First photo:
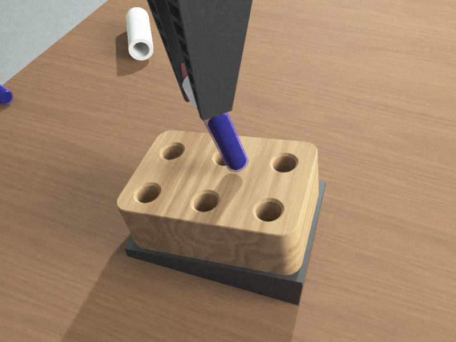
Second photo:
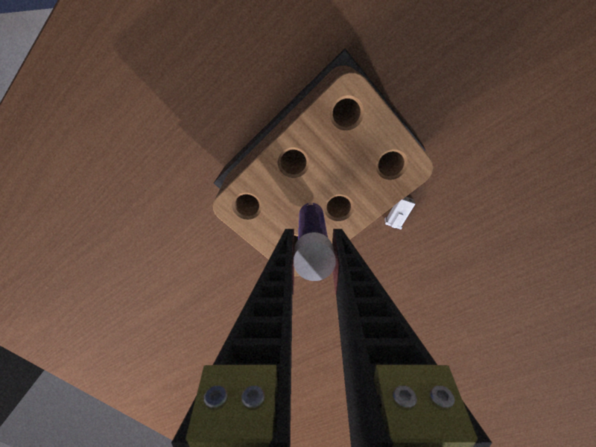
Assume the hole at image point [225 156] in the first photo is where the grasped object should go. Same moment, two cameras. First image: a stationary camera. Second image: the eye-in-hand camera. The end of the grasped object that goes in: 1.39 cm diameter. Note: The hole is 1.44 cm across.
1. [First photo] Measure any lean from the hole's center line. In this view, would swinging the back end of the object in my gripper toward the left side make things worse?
Yes

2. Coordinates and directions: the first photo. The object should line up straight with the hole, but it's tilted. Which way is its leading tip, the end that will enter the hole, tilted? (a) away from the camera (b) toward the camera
a

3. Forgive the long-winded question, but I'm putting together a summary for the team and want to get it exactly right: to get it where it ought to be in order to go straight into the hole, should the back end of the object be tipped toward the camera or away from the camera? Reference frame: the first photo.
Away

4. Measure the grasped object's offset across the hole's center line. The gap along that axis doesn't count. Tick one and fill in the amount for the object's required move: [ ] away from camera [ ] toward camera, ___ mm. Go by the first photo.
Away from camera, 15 mm

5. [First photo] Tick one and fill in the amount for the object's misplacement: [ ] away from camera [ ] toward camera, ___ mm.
Toward camera, 15 mm

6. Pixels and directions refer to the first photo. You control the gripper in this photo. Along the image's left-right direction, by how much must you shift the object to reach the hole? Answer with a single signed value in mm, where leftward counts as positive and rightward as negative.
+7 mm

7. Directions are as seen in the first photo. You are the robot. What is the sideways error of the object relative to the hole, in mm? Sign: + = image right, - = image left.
+7 mm

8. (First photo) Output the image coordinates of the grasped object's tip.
(238, 163)

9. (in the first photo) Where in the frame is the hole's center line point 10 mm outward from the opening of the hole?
(222, 144)

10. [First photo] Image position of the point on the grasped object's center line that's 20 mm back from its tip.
(227, 142)

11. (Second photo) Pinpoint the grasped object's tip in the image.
(311, 213)

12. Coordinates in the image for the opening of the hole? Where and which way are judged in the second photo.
(339, 208)

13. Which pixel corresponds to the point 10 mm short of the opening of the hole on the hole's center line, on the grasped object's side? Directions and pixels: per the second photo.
(340, 216)

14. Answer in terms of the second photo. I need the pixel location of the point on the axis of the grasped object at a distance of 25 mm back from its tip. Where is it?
(312, 227)

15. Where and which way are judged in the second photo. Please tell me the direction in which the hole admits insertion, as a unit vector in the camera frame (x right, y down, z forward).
[0.01, -0.48, 0.88]

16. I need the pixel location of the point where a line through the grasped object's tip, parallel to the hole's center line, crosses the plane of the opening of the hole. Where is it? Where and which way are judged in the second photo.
(311, 209)

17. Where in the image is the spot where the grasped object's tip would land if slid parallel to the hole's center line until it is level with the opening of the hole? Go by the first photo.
(239, 170)
